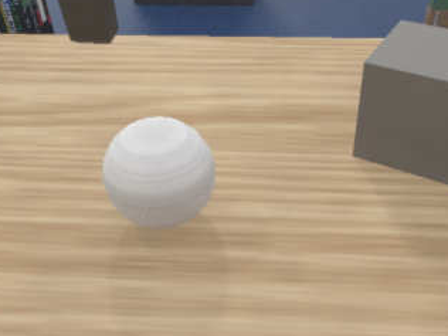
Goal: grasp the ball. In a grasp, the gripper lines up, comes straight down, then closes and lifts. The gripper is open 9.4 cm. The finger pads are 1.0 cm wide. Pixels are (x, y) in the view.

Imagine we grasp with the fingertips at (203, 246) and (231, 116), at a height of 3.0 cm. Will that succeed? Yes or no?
No
